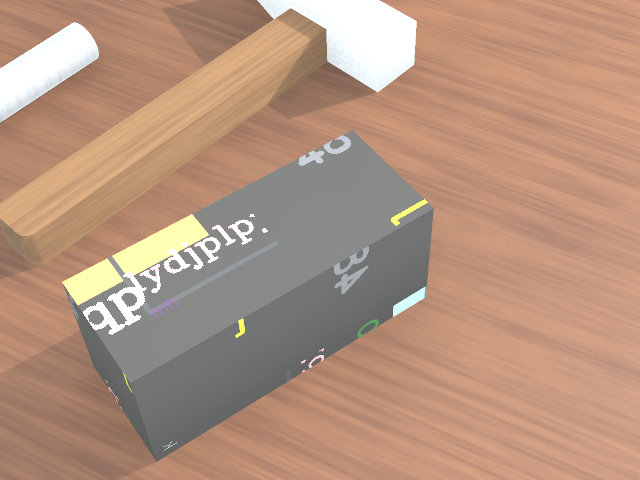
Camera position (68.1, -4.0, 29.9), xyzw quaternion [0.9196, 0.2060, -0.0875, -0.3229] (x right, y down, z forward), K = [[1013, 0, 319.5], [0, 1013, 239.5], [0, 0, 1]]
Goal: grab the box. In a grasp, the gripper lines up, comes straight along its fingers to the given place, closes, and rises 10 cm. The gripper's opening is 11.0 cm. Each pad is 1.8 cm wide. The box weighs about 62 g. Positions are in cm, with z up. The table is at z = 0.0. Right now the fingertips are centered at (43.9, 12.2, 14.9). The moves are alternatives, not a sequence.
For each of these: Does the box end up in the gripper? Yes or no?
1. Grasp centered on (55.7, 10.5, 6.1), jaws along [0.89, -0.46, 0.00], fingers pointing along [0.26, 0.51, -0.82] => No
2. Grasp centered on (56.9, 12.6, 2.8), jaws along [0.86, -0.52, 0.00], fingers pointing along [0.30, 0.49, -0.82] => Yes
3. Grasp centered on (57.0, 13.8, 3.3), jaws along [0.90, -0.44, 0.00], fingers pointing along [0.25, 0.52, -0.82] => Yes
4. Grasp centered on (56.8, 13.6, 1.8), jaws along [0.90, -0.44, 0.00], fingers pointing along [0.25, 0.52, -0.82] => Yes
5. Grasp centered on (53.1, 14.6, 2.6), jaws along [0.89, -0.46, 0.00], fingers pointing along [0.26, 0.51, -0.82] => No
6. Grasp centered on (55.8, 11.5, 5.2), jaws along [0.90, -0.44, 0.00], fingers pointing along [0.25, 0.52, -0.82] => Yes
